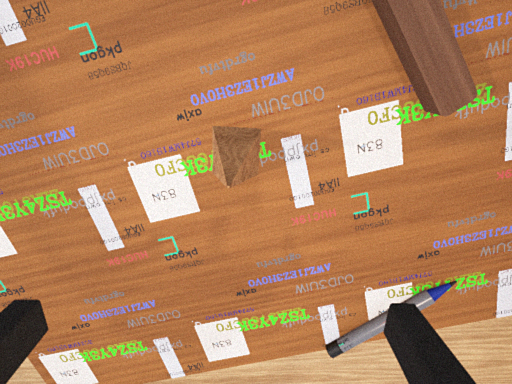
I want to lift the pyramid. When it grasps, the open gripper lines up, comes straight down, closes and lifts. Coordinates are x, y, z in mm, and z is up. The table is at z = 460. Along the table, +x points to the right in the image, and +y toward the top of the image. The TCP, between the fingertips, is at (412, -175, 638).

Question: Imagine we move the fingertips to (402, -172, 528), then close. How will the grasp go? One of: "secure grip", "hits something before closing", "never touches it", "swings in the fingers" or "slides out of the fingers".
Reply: secure grip

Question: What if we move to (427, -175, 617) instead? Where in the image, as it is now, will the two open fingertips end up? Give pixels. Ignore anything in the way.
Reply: (122, 273) and (405, 276)

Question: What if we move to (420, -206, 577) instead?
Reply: (148, 274) and (347, 276)
